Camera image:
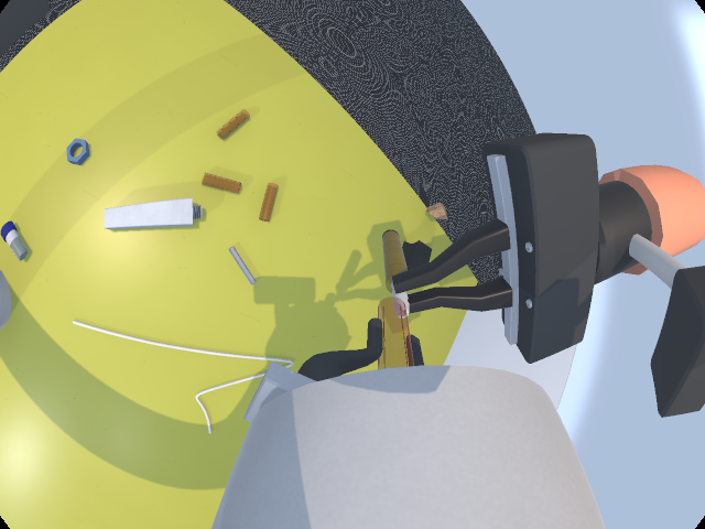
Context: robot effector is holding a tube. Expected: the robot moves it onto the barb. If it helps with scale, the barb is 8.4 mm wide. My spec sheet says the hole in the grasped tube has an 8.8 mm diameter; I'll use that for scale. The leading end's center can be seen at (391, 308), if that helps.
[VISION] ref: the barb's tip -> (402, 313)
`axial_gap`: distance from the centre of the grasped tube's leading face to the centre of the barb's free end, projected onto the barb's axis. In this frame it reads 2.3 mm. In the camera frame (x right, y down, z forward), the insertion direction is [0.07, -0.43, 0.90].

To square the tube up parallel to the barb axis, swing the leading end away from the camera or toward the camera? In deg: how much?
away, 1°
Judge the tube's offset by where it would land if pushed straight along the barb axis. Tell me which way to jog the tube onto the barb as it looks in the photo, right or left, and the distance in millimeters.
Right, 5 millimeters
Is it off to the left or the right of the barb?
left
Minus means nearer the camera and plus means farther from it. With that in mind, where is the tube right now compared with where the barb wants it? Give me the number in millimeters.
-6 mm
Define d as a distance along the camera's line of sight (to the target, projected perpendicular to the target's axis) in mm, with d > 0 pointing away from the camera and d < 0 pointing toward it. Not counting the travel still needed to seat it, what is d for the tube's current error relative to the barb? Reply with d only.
-6
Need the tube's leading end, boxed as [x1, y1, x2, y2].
[377, 296, 405, 319]
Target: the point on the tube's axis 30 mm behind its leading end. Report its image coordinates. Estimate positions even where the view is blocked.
(395, 352)
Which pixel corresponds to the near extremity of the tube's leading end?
(390, 296)
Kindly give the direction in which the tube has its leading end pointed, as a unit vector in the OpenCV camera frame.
[0.07, -0.45, 0.89]
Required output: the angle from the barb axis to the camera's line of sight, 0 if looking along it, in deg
36°
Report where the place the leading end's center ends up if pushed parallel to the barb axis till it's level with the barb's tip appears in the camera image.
(391, 305)
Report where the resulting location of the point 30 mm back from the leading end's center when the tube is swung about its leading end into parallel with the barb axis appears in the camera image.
(395, 351)
